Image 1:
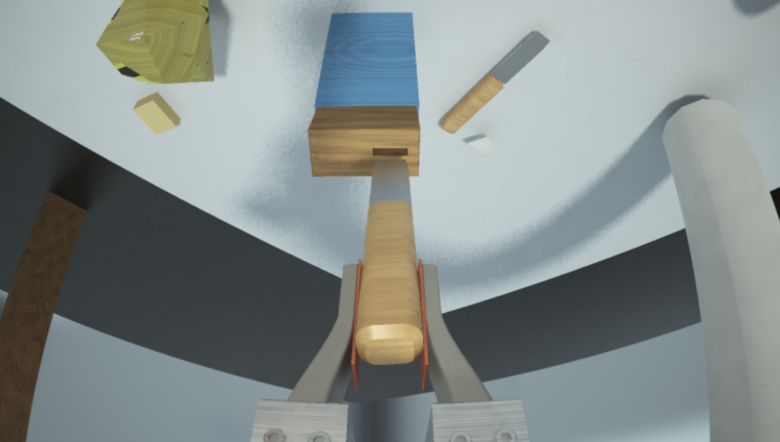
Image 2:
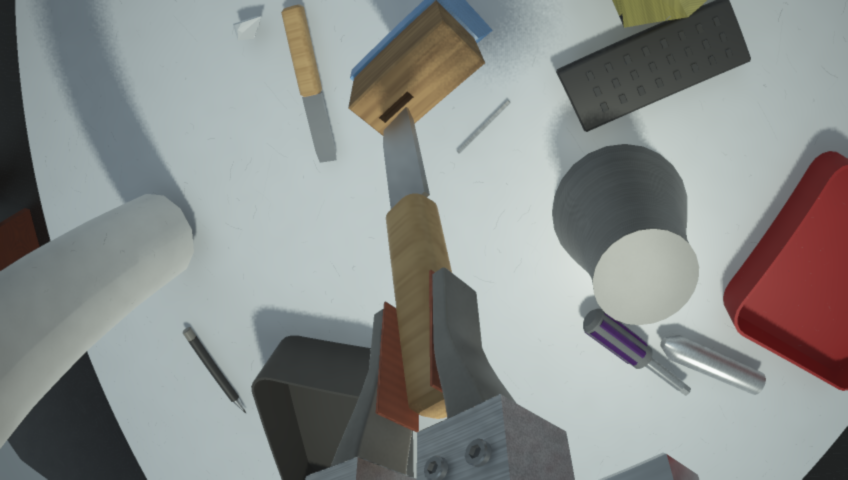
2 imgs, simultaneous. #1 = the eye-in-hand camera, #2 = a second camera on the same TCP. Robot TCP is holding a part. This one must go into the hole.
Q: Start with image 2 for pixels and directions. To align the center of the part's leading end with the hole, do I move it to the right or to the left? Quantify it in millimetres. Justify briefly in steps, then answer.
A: Tip at (395, 119), hole at (396, 107)
Gap along the axis ≈ 9.0 mm
Pushed straight in, it lands at (395, 107)
Its miss has a component of 0.2 px to the left
Scale that way ≈ 2.7 px/mm
Offset = 0.2 / 2.7 = 0.1 mm
So: Right, 0.1 mm
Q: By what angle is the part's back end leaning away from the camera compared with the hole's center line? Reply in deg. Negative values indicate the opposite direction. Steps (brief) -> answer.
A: Tip at (395, 119)
50 mm back along its center line: (412, 217)
If it were straight, that would be at (396, 207)
The difference has a component of 11.0 px further from the camera
At about 2.81 px/mm, that's 11.0 / 2.81 = 3.9 mm
Its back end leans asin(3.9 / 50) = 4° that way, so its tip points nearer to the camera
So: 4
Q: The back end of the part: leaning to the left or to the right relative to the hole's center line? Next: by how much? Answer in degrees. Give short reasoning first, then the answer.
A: Tip at (395, 119)
50 mm back along its center line: (412, 217)
If it were straight, that would be at (396, 207)
The difference has a component of 16.0 px to the right
At about 3.65 px/mm, that's 16.0 / 3.65 = 4.4 mm
Its back end leans asin(4.4 / 50) = 5° that way, so its tip points to the left
So: Right, 5°
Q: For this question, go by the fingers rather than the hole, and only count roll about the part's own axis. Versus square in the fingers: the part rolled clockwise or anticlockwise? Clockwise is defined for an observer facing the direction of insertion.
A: Anticlockwise
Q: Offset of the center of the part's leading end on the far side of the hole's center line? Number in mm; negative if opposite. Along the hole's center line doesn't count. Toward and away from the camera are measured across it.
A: 0.2
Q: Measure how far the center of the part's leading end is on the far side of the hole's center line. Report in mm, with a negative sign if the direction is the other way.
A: 0.2
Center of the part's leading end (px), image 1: (390, 161)
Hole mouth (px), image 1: (390, 151)
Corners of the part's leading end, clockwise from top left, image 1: (375, 161), (405, 159), (405, 161), (375, 163)
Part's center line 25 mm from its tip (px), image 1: (390, 186)
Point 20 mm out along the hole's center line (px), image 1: (390, 174)
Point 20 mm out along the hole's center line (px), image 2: (396, 134)
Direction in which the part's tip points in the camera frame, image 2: [-0.13, -0.73, 0.67]
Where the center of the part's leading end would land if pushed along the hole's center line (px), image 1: (390, 151)
